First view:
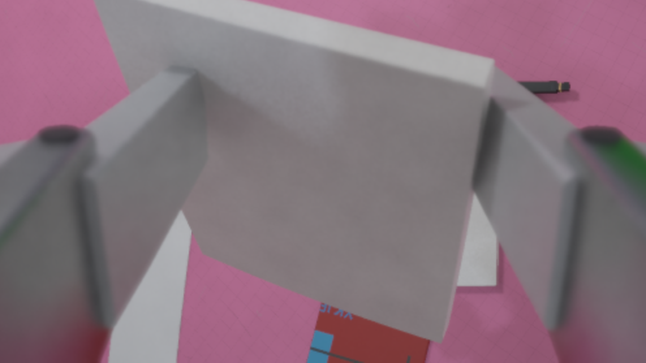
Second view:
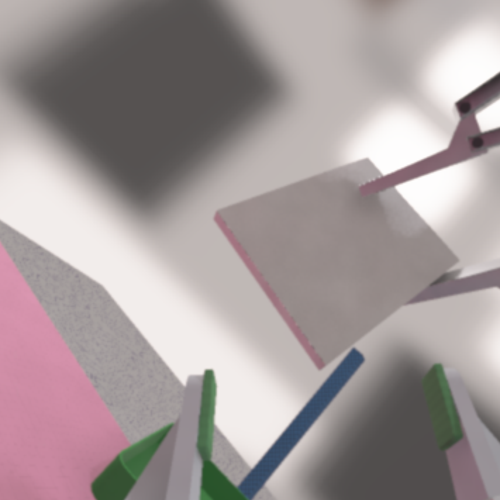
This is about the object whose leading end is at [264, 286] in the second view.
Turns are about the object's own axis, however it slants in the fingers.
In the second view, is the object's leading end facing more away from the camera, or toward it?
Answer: Toward
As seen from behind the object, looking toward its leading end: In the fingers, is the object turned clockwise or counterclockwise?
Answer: Clockwise
